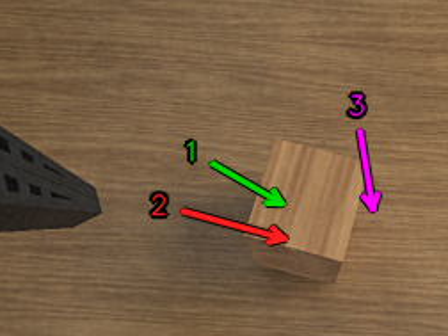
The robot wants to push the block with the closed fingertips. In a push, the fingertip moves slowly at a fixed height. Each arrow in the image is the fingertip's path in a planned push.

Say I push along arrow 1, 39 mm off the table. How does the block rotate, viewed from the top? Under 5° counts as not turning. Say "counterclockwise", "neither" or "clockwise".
neither
